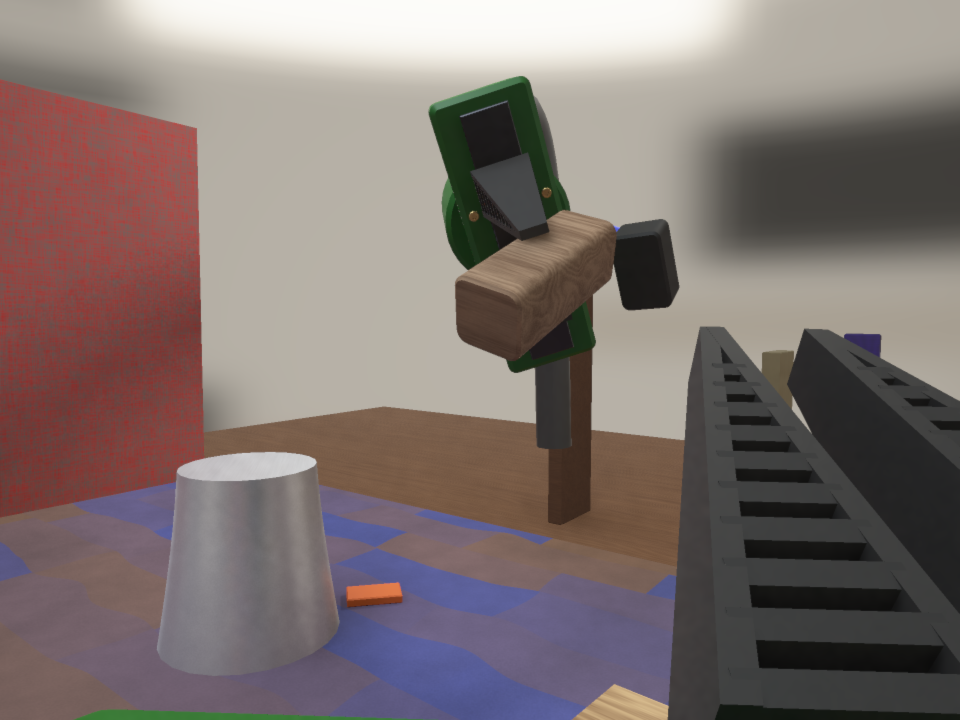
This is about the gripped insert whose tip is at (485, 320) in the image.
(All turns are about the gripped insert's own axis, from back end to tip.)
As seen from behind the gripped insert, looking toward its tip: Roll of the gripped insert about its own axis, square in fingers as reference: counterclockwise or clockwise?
counterclockwise
